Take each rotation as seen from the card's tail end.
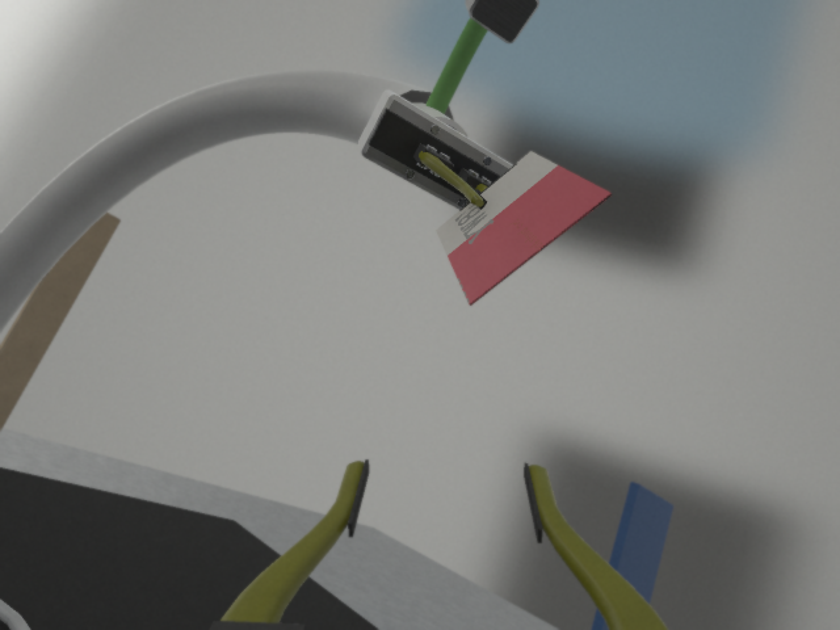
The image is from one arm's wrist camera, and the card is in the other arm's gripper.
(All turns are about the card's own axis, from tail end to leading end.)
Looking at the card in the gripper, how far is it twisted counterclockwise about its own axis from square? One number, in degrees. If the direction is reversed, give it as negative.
20

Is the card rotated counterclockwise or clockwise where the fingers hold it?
counterclockwise
